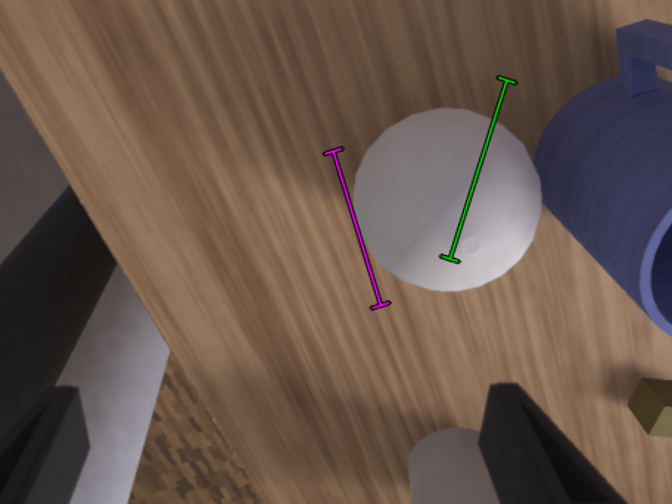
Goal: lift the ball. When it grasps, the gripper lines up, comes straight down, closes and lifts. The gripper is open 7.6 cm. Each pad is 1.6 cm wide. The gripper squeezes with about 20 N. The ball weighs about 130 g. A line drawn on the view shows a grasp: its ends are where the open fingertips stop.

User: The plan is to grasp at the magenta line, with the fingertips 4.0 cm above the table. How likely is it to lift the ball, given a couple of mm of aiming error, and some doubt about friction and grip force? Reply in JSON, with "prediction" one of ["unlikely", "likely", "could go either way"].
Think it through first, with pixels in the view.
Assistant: Open fingertips: (333, 151) and (380, 305)
Way in: clear.
The fingers overlap it by 1.9 cm from their tips.
They only catch its edge, so the first finger pushes it aside.
Answer: {"prediction": "unlikely"}
